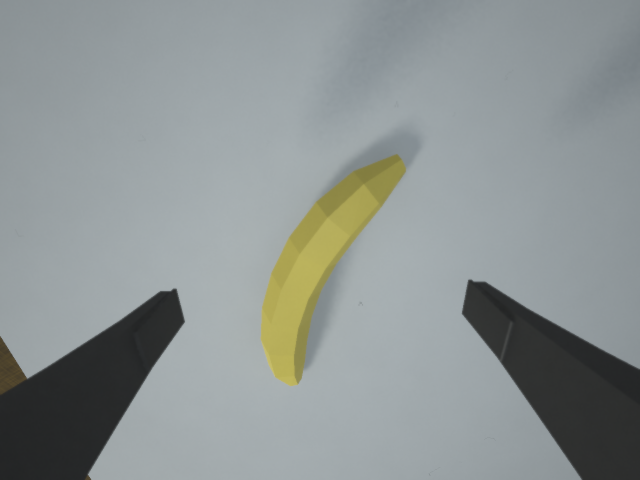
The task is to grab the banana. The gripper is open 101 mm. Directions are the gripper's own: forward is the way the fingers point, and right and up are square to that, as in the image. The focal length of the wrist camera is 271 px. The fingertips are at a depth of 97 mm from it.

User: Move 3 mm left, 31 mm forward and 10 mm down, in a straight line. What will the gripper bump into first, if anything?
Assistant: Nothing
